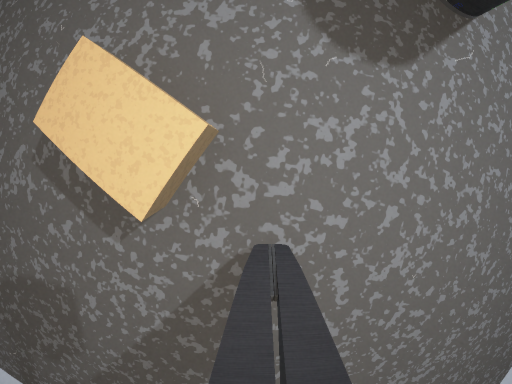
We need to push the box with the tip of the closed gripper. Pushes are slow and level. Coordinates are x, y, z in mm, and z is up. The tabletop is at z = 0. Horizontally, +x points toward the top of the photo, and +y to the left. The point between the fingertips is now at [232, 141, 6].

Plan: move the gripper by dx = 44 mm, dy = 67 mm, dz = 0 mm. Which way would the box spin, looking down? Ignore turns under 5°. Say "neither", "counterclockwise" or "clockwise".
clockwise

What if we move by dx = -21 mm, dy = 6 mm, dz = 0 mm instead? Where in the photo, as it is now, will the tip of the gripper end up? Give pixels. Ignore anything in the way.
[259, 282]
